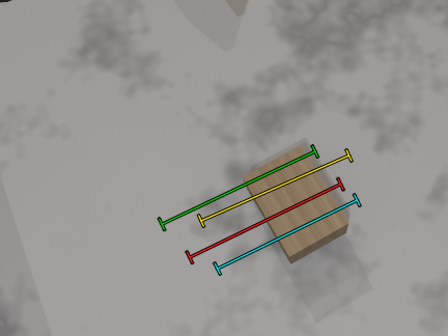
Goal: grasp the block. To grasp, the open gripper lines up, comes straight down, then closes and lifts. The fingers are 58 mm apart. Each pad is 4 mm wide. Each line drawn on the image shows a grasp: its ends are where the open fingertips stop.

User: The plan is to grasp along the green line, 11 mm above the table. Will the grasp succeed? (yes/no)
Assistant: no
